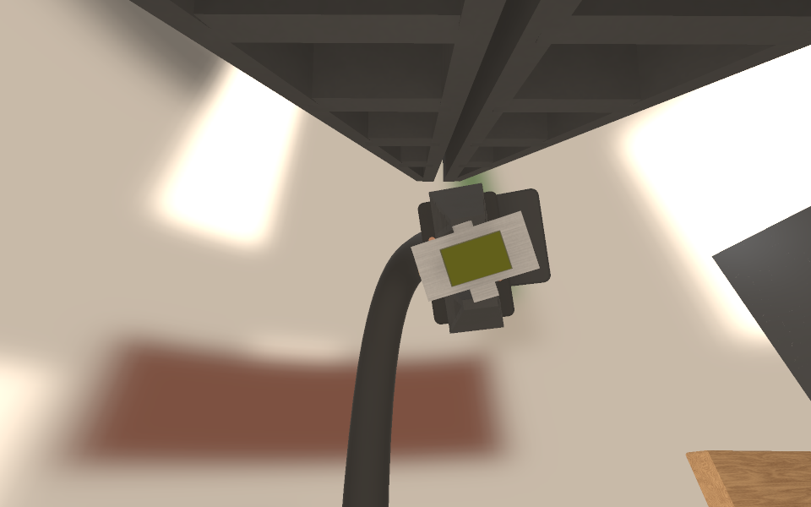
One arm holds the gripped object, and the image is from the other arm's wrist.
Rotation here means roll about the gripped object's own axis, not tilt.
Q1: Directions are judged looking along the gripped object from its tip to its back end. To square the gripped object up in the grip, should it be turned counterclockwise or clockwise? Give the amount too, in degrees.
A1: clockwise, 9 degrees

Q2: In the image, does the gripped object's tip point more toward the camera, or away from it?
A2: toward
